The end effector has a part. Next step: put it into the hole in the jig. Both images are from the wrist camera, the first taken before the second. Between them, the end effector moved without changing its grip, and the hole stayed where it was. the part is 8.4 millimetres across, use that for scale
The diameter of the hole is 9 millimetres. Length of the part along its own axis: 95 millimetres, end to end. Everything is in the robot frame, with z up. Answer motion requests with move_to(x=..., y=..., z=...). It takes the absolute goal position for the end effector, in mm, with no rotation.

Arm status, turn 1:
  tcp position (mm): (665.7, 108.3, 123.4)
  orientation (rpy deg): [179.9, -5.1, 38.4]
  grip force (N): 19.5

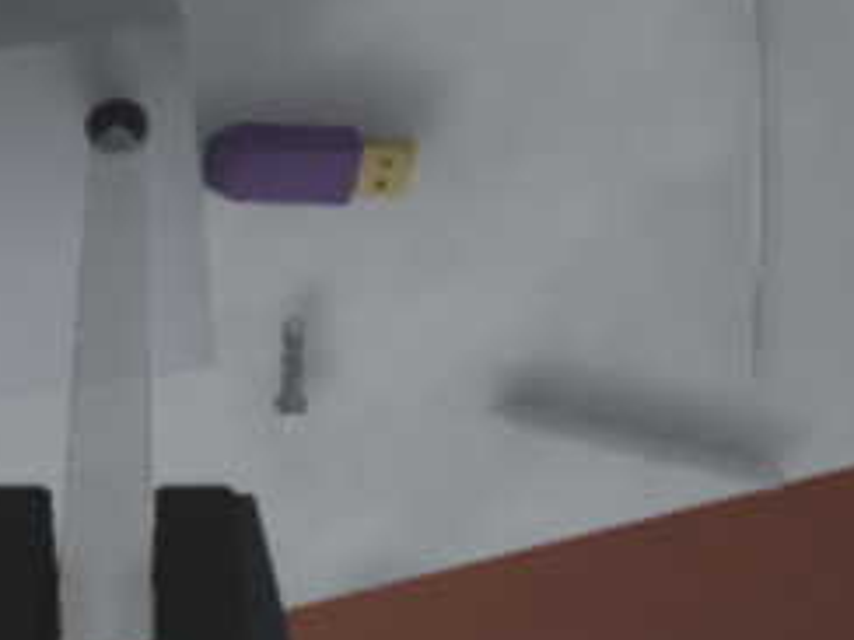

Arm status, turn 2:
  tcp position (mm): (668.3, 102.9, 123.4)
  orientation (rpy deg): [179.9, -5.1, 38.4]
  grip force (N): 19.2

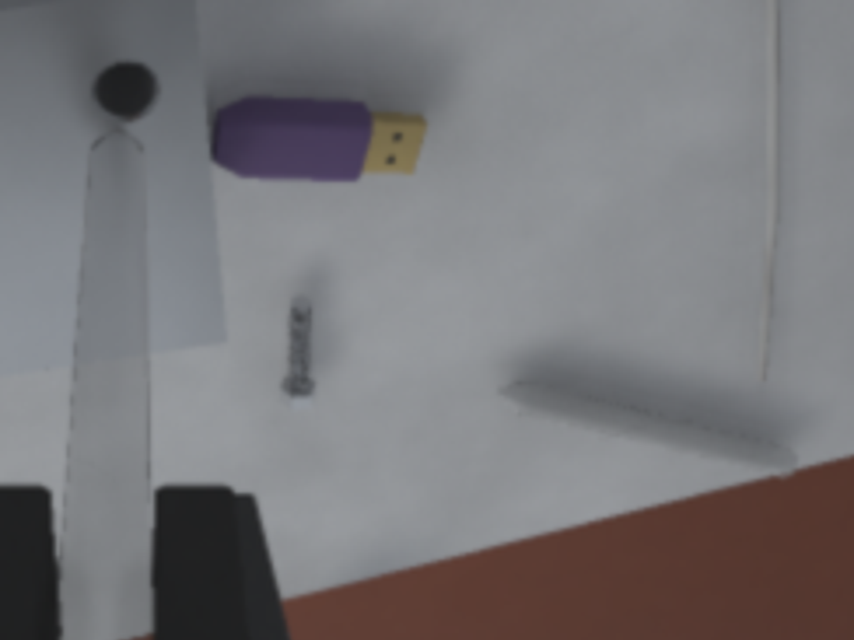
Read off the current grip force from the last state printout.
19.2 N
